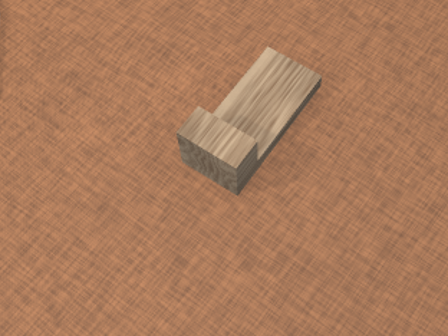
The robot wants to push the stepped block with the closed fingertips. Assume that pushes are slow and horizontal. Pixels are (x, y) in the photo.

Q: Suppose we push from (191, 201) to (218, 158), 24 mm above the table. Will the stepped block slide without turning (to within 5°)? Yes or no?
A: Yes
